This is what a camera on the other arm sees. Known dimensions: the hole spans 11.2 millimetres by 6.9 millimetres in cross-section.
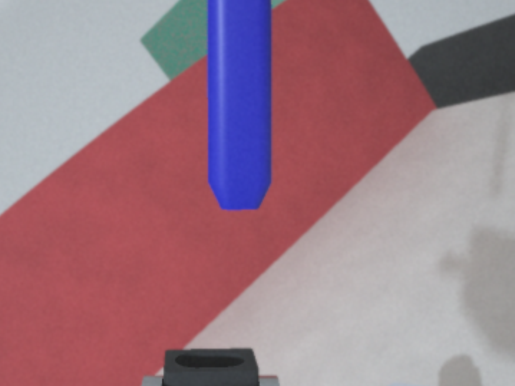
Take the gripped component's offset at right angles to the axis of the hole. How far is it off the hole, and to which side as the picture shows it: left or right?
5 mm to the right
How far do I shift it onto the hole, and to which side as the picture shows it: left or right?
5 mm to the left
